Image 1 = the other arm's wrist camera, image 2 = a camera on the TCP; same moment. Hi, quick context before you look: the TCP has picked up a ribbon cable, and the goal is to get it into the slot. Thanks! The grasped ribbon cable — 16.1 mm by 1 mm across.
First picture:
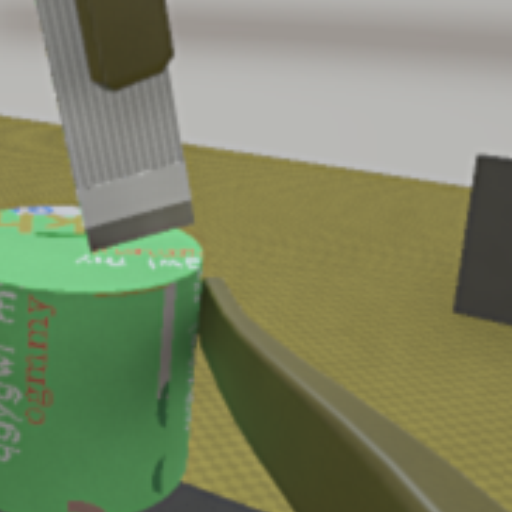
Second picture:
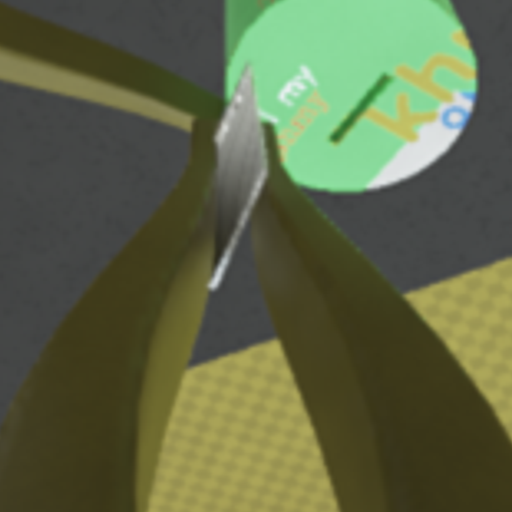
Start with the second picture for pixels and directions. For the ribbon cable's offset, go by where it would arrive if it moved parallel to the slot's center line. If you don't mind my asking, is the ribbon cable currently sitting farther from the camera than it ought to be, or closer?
closer
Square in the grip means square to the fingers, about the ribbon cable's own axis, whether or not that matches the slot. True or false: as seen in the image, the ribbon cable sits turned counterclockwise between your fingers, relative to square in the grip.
False
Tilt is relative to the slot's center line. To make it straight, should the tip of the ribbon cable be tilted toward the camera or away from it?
The tip should be tilted 16° toward the camera.
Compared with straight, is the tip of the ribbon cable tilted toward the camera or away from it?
The tip is tilted 16° away from the camera.
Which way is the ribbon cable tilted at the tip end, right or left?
Left
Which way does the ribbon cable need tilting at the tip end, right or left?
Right
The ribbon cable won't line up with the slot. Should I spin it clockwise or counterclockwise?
Spin it 10° clockwise.
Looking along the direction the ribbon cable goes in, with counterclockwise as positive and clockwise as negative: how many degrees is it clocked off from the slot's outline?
10°
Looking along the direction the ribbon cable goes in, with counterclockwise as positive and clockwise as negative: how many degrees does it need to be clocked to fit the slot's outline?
-10°
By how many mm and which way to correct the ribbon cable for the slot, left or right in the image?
22 mm right
